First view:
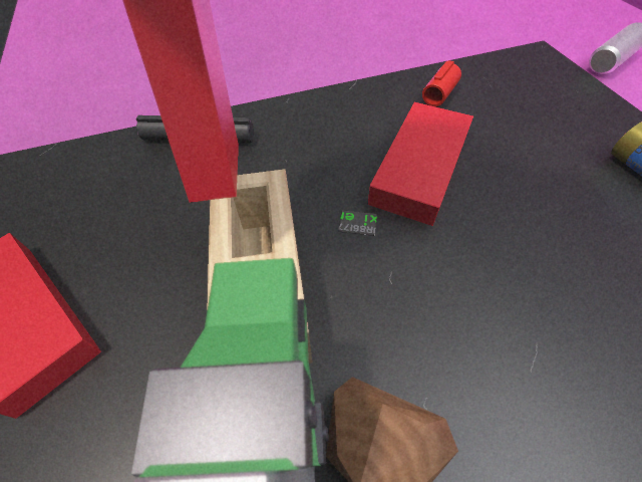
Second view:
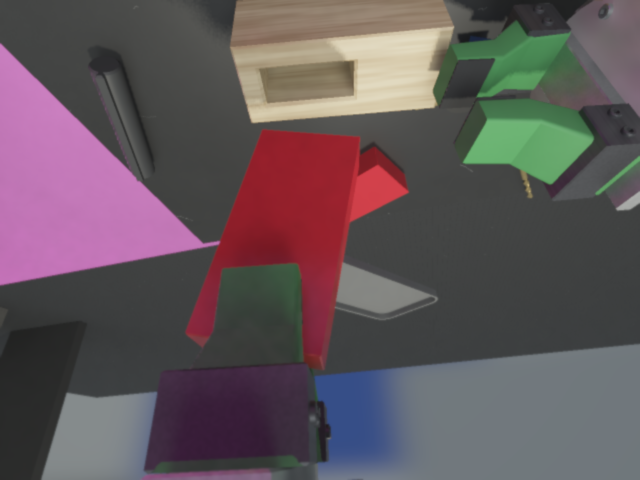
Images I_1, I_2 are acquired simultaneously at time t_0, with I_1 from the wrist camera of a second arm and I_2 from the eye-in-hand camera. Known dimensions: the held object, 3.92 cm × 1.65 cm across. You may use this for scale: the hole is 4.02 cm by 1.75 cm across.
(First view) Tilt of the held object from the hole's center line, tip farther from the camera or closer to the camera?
Closer

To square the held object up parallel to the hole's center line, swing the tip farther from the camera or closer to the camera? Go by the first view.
Farther

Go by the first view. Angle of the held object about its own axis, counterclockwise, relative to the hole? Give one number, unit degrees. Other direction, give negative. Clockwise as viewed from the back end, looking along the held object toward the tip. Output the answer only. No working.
0.0

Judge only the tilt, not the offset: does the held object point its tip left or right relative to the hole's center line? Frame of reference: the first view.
Left

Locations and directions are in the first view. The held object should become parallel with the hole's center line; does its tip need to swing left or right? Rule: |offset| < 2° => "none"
Right

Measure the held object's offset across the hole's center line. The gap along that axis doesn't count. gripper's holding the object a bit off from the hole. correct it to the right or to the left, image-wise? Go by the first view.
to the right

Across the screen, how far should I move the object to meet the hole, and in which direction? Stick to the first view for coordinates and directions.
7.5 mm to the right
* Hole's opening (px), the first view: [249, 217]
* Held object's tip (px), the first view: [216, 171]
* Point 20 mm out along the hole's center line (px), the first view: [241, 187]
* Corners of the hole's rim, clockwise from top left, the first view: [230, 188], [265, 183], [272, 250], [231, 256]
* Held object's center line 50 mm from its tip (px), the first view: [180, 29]
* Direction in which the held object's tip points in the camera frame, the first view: [0.05, 0.75, 0.66]
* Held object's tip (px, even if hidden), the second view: [312, 147]
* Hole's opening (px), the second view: [308, 84]
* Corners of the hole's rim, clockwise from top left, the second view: [258, 70], [354, 62], [354, 97], [266, 105]
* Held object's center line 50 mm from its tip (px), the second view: [284, 251]
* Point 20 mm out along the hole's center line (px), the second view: [309, 115]
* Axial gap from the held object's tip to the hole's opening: 30.2 mm
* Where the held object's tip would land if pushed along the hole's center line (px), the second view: [310, 99]
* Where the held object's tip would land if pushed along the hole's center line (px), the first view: [232, 219]
